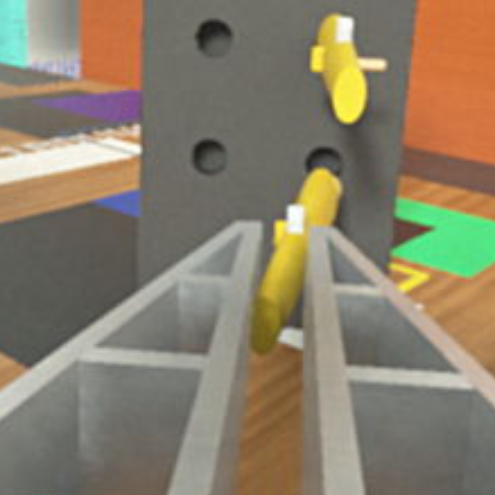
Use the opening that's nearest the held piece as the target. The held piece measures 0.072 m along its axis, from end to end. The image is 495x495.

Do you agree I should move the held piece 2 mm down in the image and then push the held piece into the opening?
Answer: No. That move goes the wrong way. Swing the held piece's back end 7° right and 3° down in the image, pivoting on its tip. Shift the held piece 2 mm up in the image. Then push it straight in.
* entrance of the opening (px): (324, 164)
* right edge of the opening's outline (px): (342, 164)
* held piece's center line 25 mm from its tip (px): (309, 222)
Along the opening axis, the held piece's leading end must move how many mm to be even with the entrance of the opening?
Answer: Hard to tell from nearly end-on: about 0 to 19 mm. A side view would settle it.
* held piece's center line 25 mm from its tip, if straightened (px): (327, 229)
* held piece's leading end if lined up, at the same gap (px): (325, 178)
